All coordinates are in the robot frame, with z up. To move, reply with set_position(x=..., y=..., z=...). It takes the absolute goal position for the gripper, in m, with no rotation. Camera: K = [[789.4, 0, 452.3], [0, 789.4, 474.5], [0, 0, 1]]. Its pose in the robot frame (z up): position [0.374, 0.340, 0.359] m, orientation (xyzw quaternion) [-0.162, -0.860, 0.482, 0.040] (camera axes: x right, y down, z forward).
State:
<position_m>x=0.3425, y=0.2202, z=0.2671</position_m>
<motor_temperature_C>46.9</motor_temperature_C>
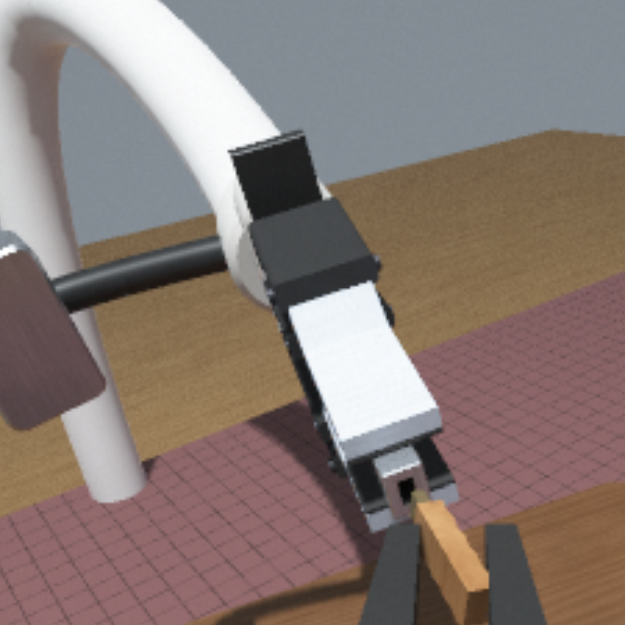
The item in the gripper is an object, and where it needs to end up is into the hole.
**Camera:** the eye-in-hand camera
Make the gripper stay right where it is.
set_position(x=0.3425, y=0.2202, z=0.2671)
